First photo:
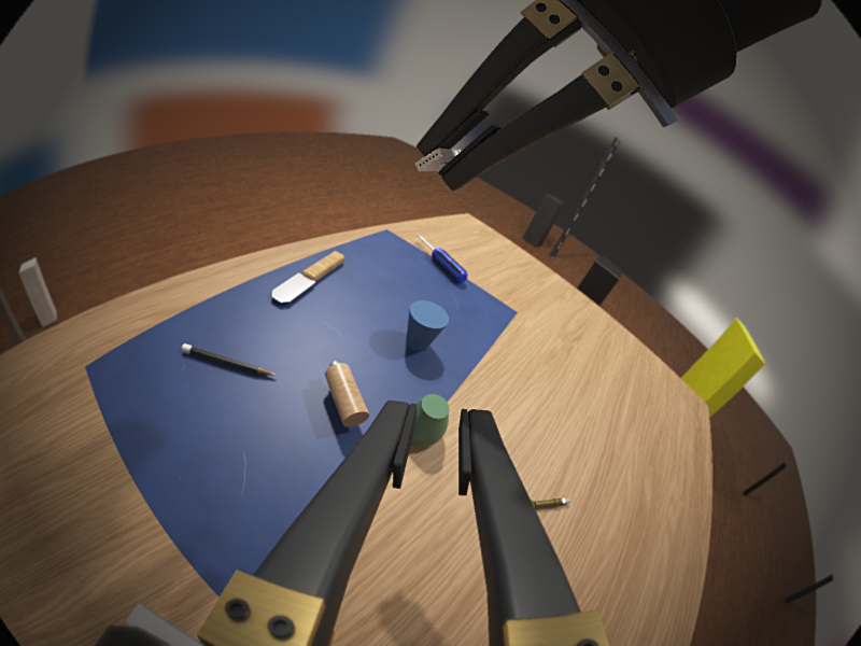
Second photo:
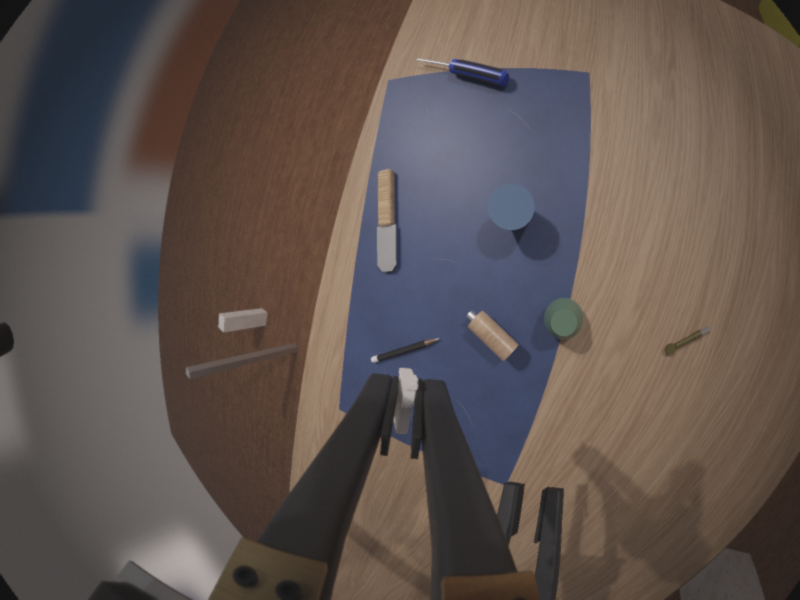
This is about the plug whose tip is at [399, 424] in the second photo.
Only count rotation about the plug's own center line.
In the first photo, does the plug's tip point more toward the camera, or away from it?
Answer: Toward
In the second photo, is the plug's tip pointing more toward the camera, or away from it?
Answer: Away
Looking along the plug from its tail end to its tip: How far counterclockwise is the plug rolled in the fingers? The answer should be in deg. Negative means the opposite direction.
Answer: +10
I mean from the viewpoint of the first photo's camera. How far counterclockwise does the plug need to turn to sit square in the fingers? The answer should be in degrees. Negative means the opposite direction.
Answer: +10
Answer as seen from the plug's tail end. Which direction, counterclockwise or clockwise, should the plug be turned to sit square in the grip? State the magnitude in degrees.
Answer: 10° clockwise
